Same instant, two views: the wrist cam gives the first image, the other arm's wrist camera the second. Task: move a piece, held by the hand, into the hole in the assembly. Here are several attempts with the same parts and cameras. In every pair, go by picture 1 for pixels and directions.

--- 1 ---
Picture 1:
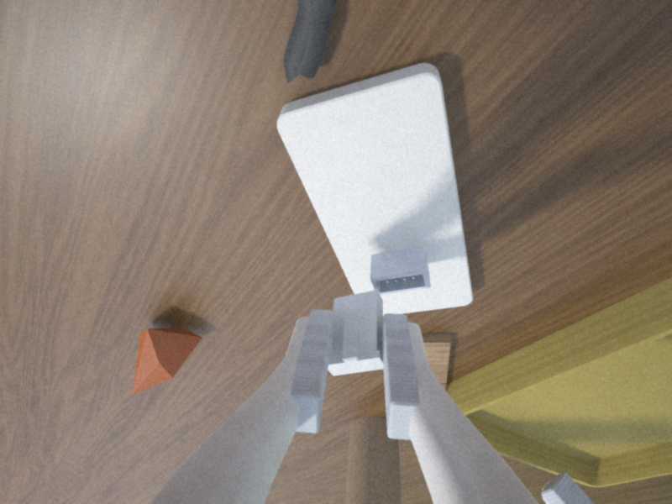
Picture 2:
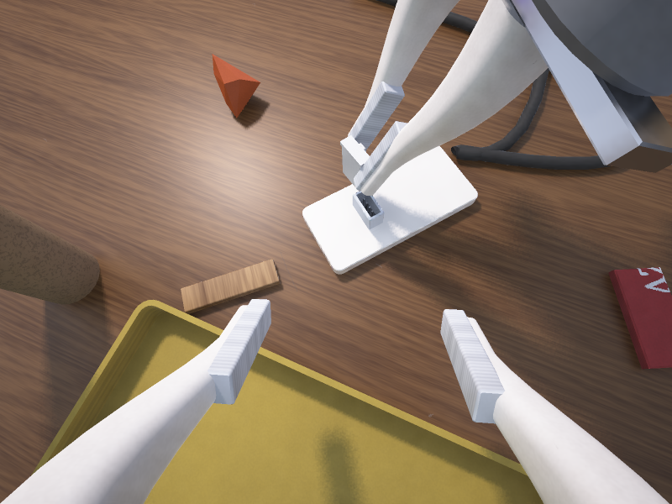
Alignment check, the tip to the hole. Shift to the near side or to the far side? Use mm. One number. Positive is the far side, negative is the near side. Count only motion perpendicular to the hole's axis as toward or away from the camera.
-2.9
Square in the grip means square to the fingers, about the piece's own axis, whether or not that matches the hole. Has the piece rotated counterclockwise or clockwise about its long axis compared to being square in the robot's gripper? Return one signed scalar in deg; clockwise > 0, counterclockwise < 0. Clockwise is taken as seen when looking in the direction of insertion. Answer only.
-23
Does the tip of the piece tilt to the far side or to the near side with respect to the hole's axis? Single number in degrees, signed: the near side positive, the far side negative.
0
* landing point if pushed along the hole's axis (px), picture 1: x=358, y=289

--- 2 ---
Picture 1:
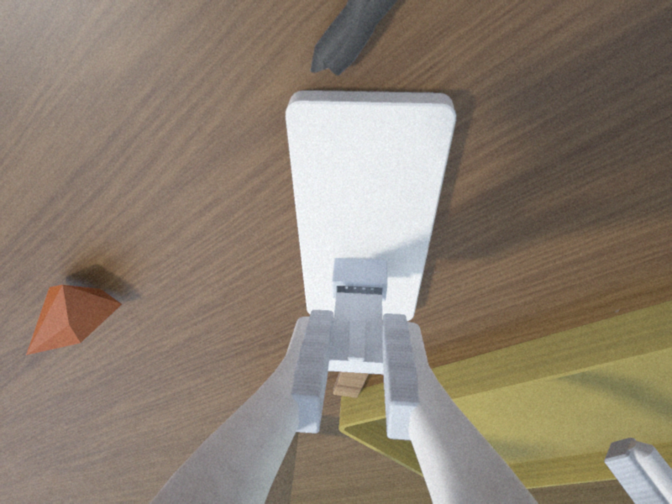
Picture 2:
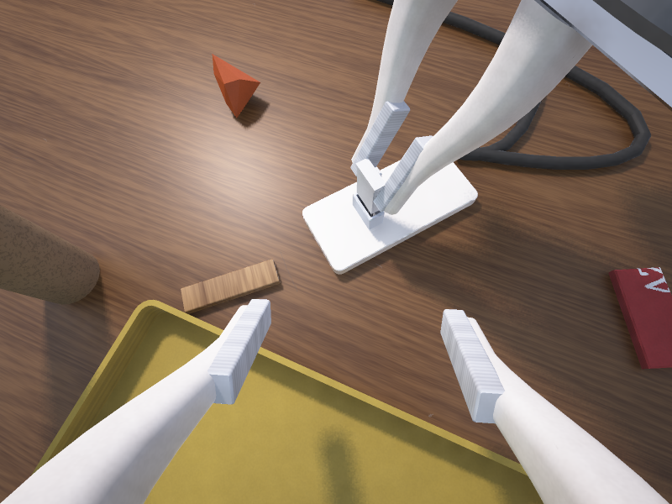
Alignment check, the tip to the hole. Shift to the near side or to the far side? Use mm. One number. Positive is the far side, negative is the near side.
0.0
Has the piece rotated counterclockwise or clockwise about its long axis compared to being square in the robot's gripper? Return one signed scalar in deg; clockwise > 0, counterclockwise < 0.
0
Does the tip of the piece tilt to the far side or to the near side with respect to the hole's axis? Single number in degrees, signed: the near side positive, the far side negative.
0
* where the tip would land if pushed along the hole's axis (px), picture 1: x=359, y=292

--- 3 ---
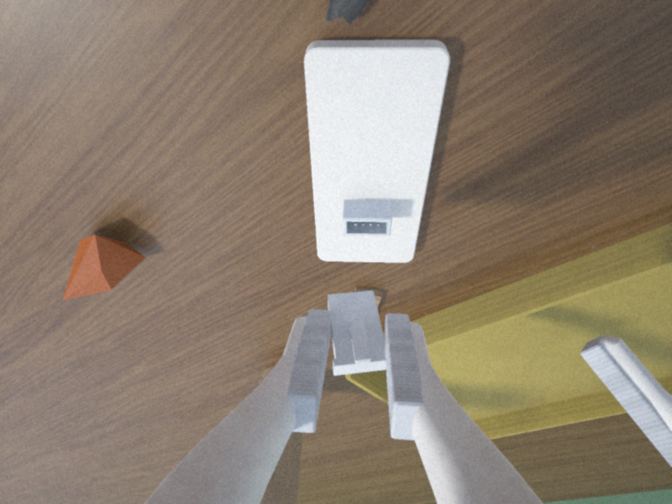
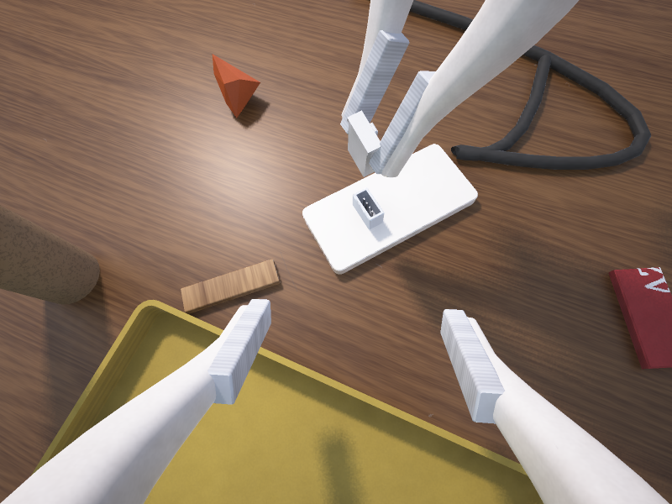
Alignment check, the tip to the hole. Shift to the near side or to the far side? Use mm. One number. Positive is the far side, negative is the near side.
-1.5
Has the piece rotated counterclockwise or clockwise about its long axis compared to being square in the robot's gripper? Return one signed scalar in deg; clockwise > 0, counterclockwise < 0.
2
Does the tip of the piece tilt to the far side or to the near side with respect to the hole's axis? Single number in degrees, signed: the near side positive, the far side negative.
4
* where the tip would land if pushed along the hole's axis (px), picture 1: x=351, y=231
